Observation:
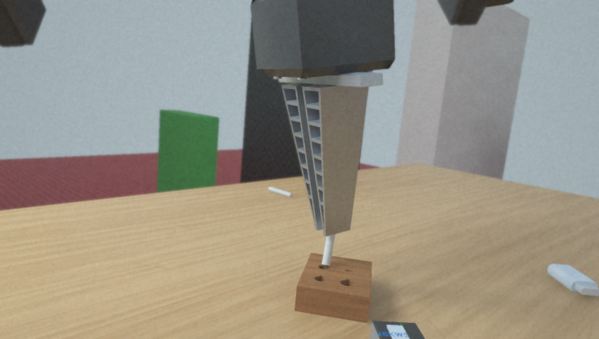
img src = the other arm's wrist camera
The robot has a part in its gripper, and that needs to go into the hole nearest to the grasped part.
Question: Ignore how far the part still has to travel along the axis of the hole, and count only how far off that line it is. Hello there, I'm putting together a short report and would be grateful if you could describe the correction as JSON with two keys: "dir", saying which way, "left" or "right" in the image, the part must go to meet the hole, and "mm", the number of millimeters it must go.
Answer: {"dir": "left", "mm": 1}
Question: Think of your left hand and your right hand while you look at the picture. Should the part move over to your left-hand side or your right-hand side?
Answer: It should move over to the left-hand side.
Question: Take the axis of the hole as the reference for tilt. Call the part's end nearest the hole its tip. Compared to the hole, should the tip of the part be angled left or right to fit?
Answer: Right.
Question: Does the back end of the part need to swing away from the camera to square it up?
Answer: No
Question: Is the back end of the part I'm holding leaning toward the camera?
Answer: No.
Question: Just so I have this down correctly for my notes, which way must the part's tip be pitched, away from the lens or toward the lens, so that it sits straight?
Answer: Away
